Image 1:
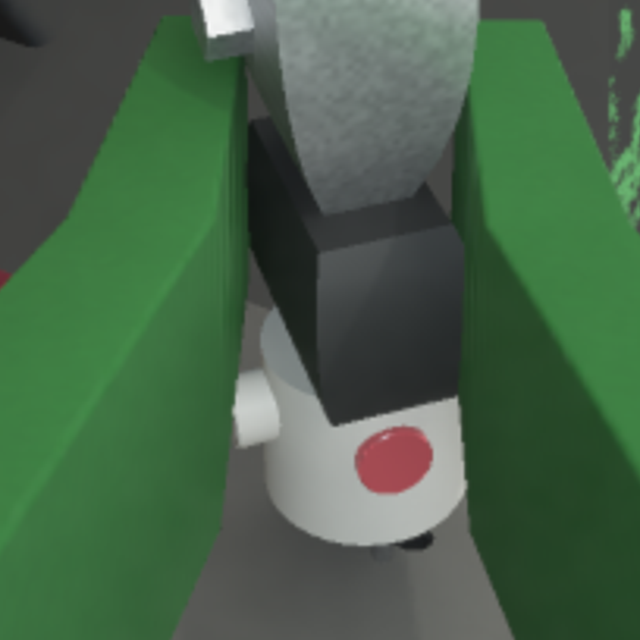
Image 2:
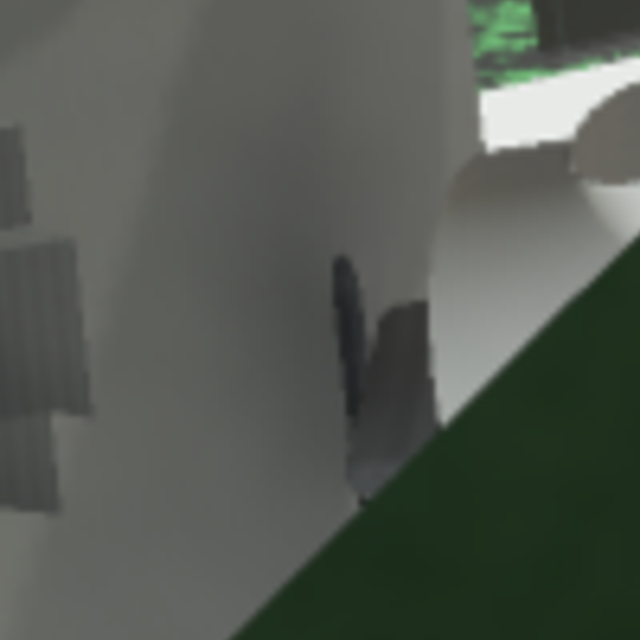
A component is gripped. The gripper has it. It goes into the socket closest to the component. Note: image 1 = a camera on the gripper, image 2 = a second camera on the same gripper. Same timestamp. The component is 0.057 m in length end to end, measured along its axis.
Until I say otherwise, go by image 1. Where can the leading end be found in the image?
(370, 526)
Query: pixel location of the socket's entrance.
(376, 521)
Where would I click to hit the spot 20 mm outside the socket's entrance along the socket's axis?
(380, 262)
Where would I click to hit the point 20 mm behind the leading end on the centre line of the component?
(353, 279)
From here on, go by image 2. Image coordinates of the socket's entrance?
(358, 391)
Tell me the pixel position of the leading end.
(372, 402)
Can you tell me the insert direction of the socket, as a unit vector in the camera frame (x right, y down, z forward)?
[-0.98, 0.19, 0.07]
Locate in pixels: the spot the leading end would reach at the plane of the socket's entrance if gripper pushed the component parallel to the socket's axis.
(342, 407)
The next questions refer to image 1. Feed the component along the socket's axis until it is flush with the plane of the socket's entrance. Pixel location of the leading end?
(369, 538)
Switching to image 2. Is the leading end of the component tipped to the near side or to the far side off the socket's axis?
far side
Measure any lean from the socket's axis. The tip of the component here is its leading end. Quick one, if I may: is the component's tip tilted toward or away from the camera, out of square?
Away
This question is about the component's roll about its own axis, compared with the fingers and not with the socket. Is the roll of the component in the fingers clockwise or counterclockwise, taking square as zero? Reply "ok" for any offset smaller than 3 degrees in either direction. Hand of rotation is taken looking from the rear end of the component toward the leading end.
counterclockwise
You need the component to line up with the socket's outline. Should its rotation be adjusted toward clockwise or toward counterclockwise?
It should be adjusted toward counterclockwise.
